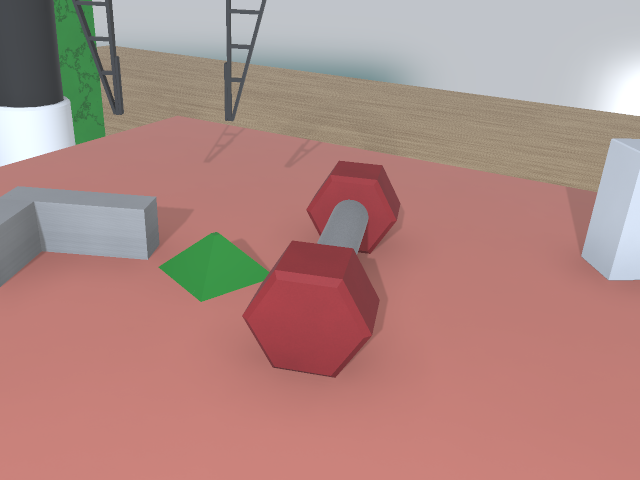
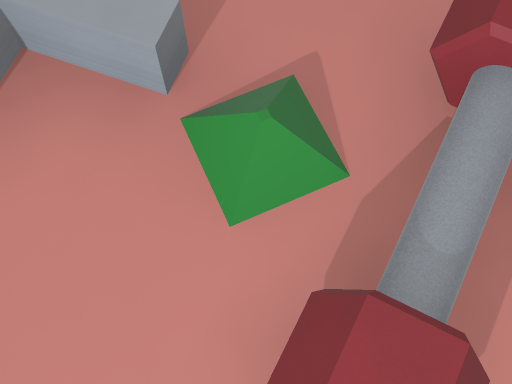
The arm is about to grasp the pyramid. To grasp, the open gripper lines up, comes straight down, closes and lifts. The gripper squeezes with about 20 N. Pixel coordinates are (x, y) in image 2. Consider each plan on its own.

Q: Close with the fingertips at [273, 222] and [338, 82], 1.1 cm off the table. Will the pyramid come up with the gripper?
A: No

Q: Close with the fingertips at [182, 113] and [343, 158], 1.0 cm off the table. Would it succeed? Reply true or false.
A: false

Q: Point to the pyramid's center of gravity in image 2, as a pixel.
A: [263, 138]
